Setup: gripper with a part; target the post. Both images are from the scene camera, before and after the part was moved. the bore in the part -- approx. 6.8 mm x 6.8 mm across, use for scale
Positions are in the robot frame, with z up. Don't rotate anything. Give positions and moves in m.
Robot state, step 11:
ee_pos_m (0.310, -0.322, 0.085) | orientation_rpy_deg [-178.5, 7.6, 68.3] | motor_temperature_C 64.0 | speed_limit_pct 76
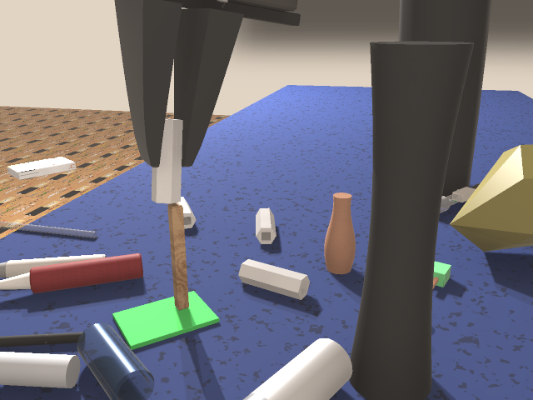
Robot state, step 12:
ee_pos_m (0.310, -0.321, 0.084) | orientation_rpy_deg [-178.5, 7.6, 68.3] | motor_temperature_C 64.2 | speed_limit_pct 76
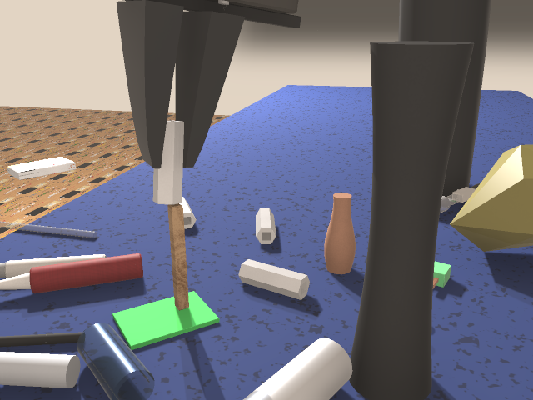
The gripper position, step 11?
(0.310, -0.322, 0.085)

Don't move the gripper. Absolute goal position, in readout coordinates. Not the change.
(0.310, -0.321, 0.084)
